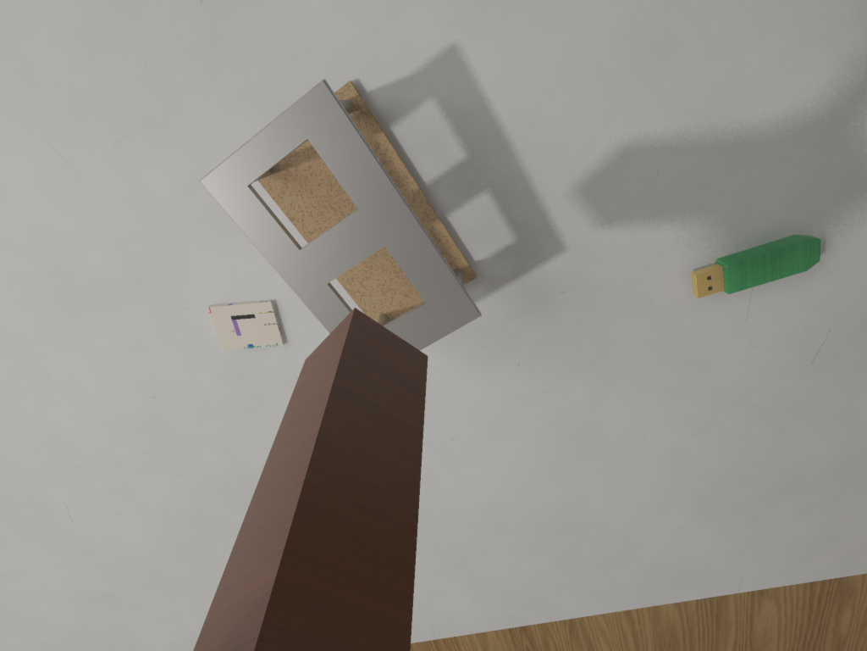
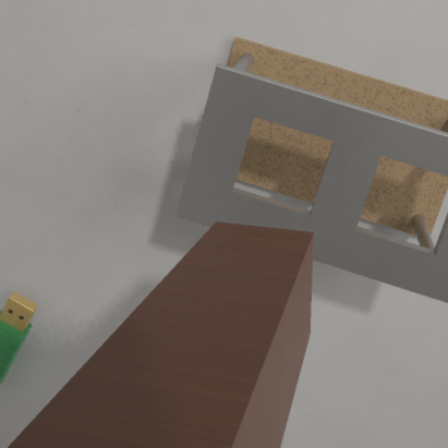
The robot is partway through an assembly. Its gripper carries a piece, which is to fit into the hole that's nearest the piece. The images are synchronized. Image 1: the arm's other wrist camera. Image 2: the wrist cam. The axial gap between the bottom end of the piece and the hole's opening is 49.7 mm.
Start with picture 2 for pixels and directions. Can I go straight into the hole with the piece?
Not yet. Swing the piece's back end 8° right and 8° farther from the camera, pivoting on its tip. Turn it 15° clockwise, as seen from its back end. Move the piece 5.3 mm closer to the camera. Then slide it straight in.

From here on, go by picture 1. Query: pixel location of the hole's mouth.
[377, 293]

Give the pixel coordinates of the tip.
[366, 354]

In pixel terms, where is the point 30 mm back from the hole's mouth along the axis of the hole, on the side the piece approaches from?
[364, 331]

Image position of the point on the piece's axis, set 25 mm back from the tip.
[349, 432]

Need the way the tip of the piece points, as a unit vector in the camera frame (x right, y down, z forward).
[0.03, -0.62, 0.79]

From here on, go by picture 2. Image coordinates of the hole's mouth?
[282, 166]

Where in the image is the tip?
[263, 274]

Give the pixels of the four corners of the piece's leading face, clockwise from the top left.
[222, 225], [309, 235], [305, 325], [219, 312]

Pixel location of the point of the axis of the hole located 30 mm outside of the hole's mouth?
[273, 212]

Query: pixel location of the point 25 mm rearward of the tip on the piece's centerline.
[233, 331]

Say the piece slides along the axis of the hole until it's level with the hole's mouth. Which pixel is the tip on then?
[280, 182]

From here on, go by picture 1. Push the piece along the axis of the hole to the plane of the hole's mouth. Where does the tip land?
[387, 284]

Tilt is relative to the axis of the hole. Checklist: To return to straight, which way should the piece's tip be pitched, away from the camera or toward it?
The tip should be pitched 11° away from the camera.

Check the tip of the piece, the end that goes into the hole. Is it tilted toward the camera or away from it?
Toward the camera

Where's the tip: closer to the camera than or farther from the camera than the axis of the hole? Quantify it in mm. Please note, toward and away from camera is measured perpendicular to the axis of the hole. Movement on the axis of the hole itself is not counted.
4.7 mm closer
